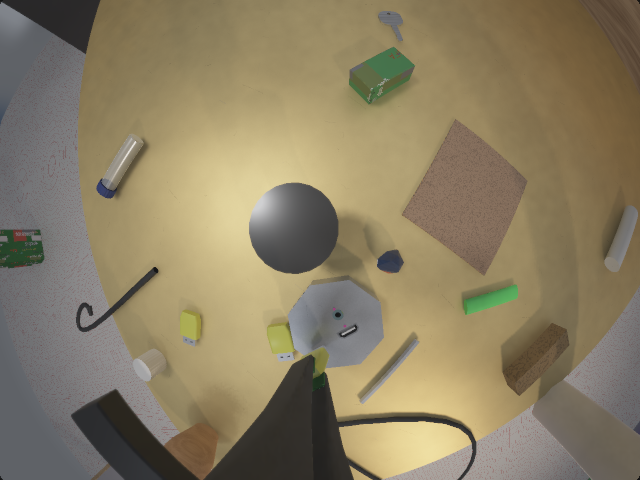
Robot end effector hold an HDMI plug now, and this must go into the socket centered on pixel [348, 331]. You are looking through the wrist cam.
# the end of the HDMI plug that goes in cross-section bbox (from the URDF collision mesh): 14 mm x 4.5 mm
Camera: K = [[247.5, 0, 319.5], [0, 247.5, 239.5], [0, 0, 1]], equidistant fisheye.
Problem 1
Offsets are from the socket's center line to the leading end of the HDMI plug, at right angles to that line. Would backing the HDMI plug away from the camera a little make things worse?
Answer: Yes
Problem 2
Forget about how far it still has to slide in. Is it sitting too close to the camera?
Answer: No
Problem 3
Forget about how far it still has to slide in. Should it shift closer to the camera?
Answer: Yes
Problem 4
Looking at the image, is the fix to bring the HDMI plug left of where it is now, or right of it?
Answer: The fix is to bring it right.
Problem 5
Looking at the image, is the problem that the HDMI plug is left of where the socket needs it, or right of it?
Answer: It's left of it.
